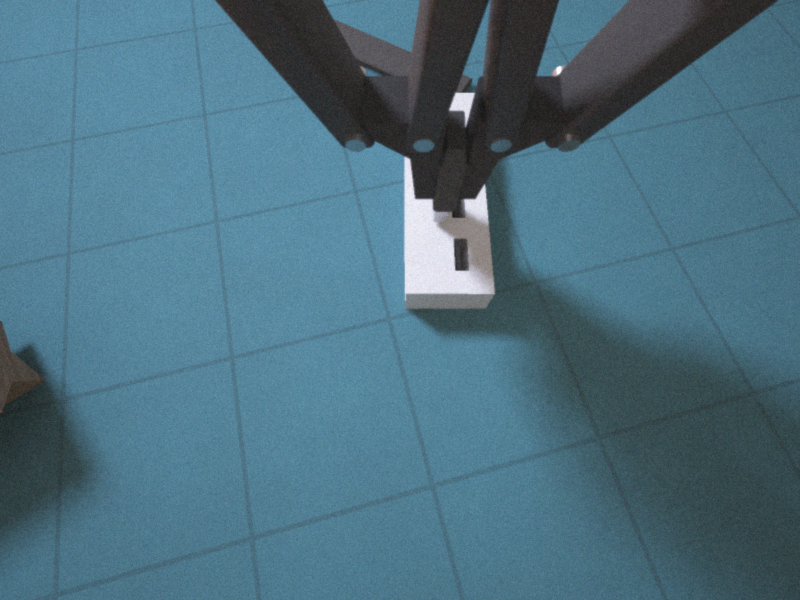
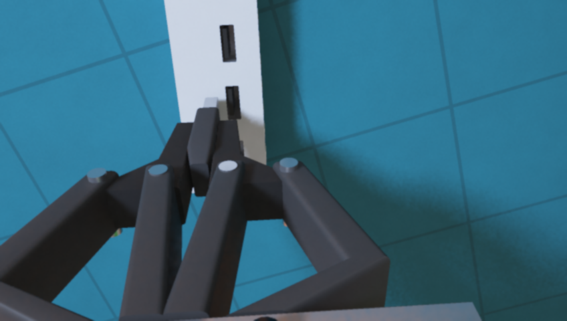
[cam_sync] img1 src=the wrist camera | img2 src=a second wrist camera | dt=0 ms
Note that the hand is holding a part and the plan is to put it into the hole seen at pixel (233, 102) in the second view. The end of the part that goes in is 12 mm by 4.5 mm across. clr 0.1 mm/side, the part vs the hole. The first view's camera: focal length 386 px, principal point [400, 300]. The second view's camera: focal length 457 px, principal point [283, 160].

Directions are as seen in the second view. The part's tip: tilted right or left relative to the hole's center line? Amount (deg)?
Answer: left, 2°
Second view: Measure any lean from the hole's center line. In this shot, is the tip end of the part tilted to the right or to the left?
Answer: It's tilted to the left.
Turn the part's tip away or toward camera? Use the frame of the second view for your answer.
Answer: away
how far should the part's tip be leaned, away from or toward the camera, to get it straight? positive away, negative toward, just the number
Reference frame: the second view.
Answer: +7°
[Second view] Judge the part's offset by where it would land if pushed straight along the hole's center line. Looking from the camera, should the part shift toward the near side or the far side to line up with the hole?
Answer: Near side
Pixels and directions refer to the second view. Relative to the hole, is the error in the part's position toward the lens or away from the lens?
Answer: Away from the lens
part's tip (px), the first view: [439, 206]
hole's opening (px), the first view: [458, 203]
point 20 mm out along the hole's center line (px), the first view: [467, 165]
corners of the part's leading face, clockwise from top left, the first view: [432, 190], [445, 190], [446, 222], [433, 222]
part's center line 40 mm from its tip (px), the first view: [455, 133]
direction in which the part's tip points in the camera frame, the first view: [0.00, 0.22, 0.98]
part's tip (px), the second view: [213, 112]
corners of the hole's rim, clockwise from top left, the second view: [224, 86], [238, 85], [241, 119], [227, 119]
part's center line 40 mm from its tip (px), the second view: [201, 177]
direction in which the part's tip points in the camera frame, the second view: [-0.05, -0.53, 0.85]
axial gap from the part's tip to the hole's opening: 2 mm
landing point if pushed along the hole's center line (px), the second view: [213, 111]
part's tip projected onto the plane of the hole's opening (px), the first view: [438, 209]
